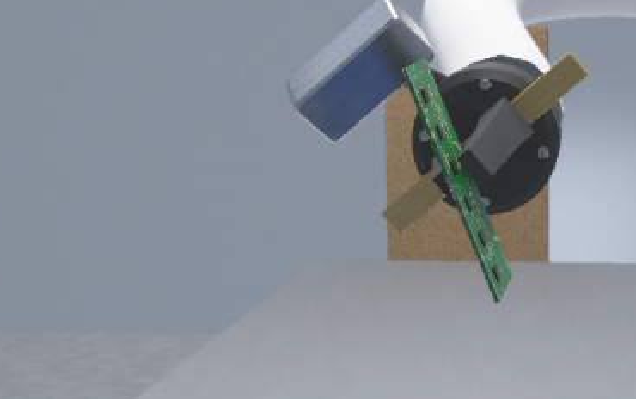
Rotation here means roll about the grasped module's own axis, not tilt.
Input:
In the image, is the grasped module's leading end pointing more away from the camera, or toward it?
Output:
toward
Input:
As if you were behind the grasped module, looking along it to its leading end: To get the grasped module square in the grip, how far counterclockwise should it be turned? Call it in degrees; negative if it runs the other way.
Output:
-19
